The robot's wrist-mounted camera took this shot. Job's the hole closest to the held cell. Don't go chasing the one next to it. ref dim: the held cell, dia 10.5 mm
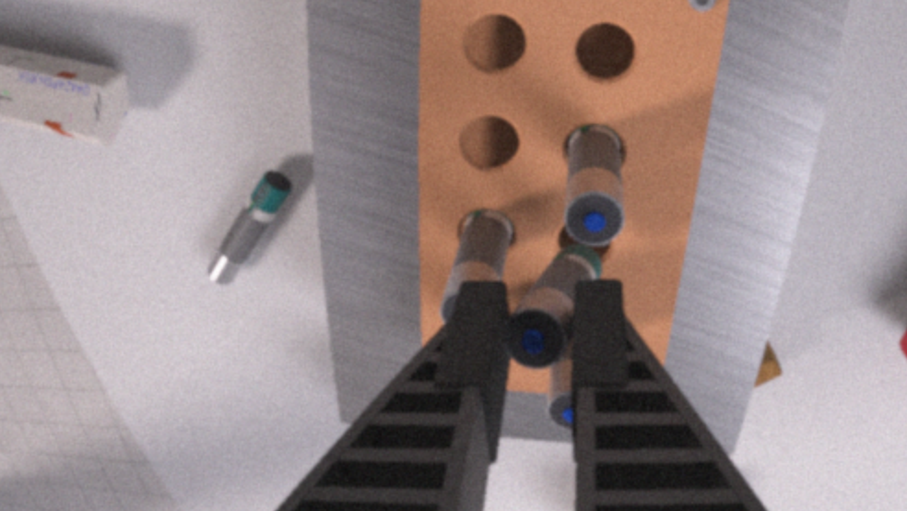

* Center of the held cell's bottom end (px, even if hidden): (577,267)
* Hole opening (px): (584,242)
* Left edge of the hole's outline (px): (557,241)
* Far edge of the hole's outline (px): (583,265)
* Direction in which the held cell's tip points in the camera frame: [0.14, -0.38, 0.91]
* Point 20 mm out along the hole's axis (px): (583,289)
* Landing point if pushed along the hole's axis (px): (578,242)

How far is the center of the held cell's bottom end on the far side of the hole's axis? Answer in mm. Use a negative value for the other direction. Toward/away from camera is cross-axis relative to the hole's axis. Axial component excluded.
0.1

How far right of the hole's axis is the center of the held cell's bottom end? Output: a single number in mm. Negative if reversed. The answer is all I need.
-1.4

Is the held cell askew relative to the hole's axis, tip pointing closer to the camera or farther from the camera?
Farther

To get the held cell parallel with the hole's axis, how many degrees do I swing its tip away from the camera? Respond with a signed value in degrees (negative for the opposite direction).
-14.5
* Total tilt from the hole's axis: 16.6 degrees
